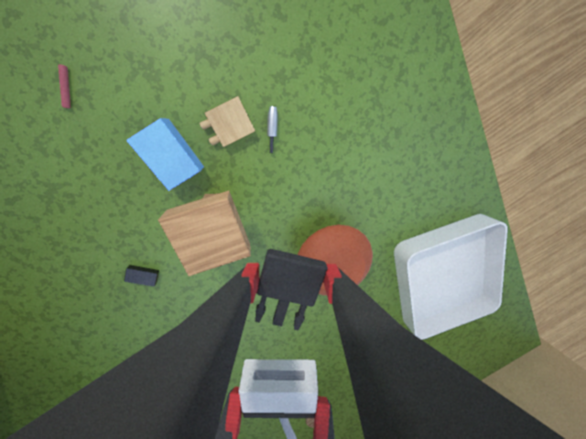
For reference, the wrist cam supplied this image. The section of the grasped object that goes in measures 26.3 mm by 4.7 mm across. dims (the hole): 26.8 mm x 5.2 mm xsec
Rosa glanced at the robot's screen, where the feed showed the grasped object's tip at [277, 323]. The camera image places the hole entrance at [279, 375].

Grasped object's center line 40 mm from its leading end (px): [297, 259]
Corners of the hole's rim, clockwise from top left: [254, 369], [304, 370], [305, 380], [252, 380]
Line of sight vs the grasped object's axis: 47.8°
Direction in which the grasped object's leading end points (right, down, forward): [-0.27, 0.90, 0.33]
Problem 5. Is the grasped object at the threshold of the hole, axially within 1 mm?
No
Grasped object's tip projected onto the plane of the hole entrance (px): [277, 348]
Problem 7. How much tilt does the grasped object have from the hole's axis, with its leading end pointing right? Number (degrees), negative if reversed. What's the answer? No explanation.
-15.3
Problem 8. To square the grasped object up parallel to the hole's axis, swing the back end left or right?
Left
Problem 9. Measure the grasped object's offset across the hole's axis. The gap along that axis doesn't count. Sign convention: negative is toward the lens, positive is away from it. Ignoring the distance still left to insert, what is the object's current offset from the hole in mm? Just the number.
15
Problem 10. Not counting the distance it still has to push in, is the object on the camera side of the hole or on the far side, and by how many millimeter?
On the far side, 15 mm.
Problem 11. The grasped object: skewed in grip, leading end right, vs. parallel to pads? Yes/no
No
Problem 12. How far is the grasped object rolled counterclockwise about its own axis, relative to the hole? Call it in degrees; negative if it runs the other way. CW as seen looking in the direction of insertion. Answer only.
0.0
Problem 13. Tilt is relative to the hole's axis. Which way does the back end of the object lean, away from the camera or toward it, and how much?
Away from the camera, 6.0 degrees.
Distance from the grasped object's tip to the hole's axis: 15 mm
